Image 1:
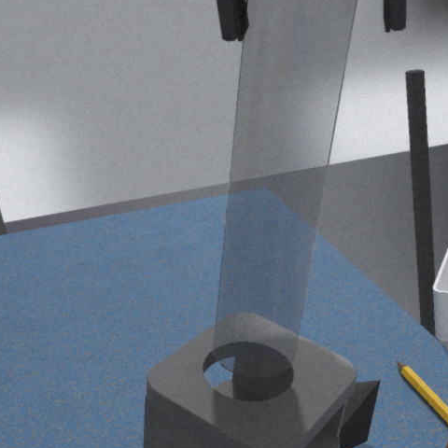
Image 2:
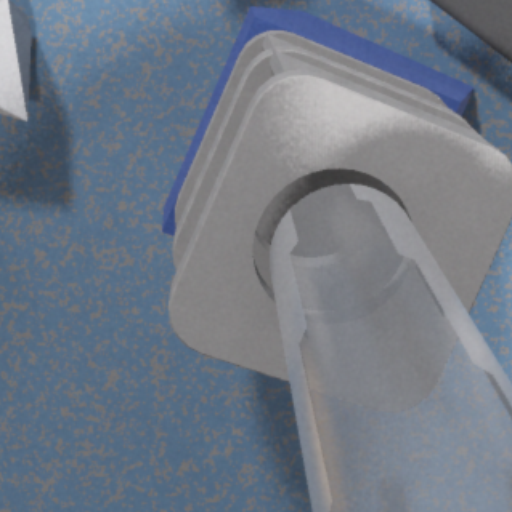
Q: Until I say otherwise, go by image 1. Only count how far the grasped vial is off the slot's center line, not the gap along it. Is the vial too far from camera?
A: Yes
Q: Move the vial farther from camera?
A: No
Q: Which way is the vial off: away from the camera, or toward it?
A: away
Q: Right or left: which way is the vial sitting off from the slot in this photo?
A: right
